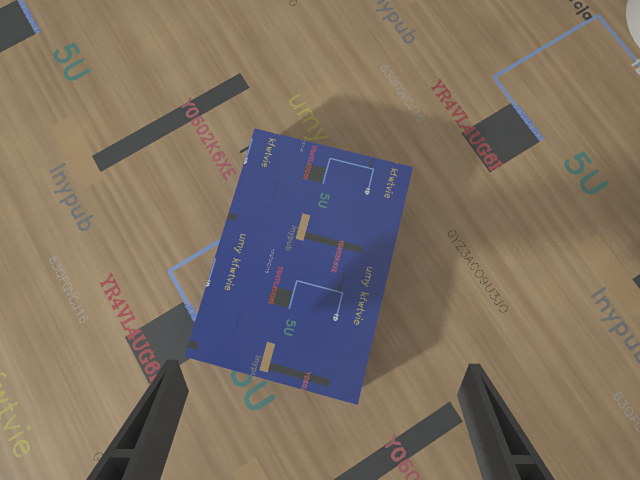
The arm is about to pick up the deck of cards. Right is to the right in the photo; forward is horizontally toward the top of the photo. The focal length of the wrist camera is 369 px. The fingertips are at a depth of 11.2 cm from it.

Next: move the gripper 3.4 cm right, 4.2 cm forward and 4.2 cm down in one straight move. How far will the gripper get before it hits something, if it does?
About 3.6 cm

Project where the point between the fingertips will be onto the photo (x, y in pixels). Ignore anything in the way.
(401, 256)
